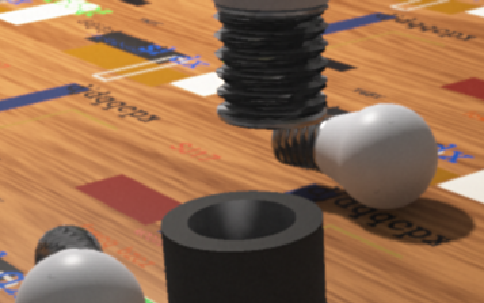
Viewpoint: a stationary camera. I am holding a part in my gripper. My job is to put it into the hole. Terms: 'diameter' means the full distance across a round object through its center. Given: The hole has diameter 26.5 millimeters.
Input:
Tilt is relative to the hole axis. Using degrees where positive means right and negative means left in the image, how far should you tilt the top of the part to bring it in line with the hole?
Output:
-3°
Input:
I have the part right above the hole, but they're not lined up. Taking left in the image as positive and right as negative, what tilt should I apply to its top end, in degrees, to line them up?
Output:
3°
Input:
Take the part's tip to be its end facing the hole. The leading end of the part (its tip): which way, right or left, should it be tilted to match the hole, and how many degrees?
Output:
Right, 3°
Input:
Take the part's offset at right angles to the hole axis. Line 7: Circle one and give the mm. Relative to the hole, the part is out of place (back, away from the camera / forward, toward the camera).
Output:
Forward, toward the camera, 8.6 mm
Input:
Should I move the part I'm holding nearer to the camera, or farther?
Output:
I should move it farther.
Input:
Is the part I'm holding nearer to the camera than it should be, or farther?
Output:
It's nearer than it should be.
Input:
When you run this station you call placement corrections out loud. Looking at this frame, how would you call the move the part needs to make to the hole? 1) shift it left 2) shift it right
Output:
1
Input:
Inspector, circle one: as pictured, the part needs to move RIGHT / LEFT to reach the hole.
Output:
Left
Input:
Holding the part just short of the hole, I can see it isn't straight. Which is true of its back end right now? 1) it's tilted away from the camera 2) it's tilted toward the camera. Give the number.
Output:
1
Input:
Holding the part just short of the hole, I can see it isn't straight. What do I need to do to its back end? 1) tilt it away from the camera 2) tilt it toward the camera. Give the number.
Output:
2
